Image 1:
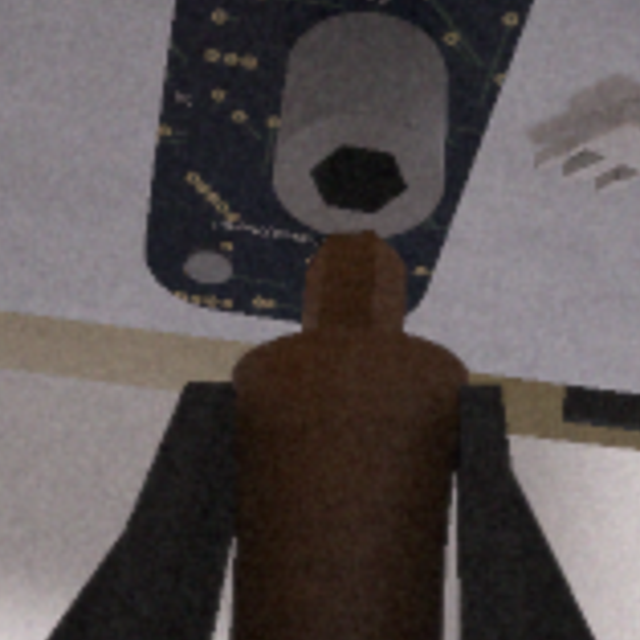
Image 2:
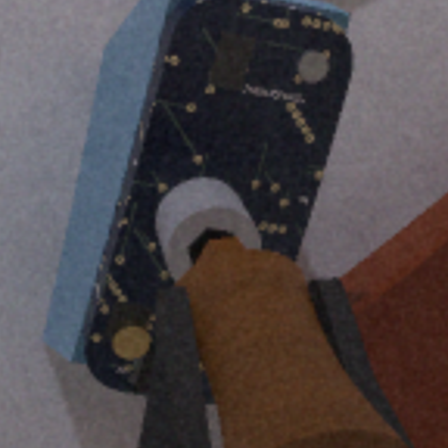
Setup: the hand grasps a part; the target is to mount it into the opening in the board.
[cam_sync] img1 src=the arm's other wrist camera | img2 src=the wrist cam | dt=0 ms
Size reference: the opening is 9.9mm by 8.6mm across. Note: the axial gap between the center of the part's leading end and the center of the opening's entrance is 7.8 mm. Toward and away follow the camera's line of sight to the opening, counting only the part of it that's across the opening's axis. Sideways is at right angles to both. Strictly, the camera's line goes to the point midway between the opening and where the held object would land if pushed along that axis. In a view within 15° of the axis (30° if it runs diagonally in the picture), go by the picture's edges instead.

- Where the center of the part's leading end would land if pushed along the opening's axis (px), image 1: (360, 197)
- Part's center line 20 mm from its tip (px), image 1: (346, 429)
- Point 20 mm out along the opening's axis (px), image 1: (347, 340)
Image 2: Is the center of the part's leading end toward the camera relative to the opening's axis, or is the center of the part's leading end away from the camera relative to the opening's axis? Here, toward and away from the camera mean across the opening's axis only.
Toward
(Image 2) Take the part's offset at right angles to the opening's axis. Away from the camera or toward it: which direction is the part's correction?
Away from the camera.
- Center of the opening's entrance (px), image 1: (358, 180)
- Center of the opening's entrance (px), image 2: (214, 252)
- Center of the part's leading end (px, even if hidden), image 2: (221, 257)
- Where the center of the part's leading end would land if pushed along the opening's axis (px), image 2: (214, 239)
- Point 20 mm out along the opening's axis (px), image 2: (235, 301)
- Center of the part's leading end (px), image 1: (357, 255)
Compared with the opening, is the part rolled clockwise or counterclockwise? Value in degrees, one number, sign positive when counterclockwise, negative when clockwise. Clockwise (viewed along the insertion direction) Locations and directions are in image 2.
18
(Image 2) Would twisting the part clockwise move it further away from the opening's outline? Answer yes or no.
No
